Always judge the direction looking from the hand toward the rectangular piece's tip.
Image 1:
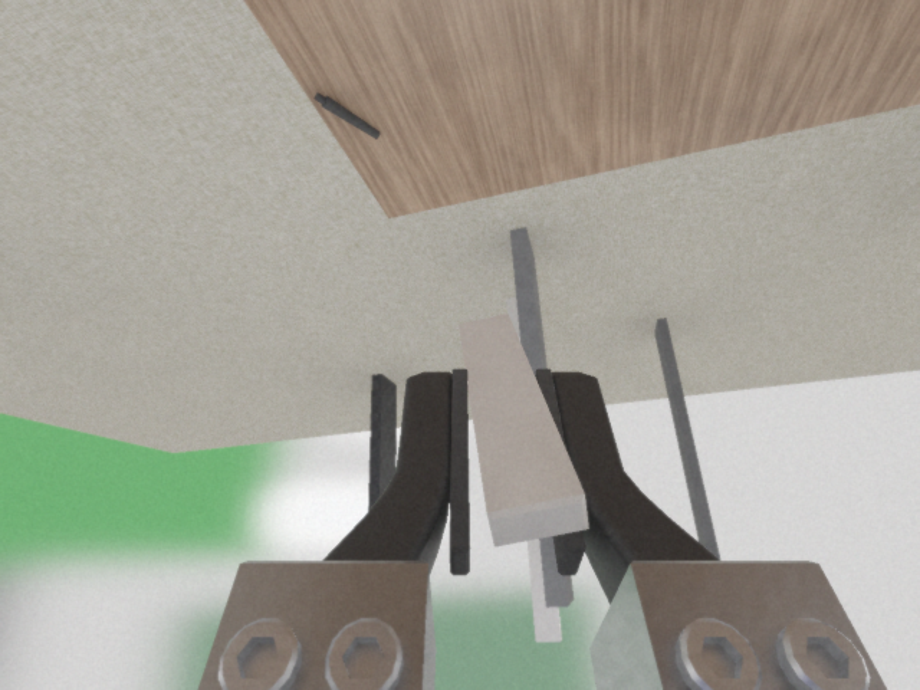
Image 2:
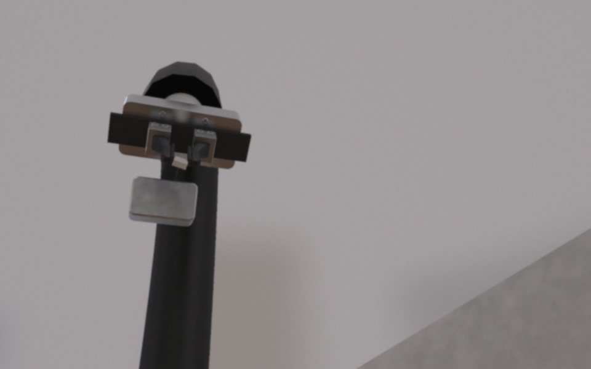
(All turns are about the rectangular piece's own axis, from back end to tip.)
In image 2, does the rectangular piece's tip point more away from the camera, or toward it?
Toward
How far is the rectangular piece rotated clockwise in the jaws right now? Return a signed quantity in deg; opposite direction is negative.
-11
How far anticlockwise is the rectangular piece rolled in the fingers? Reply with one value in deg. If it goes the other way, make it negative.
11
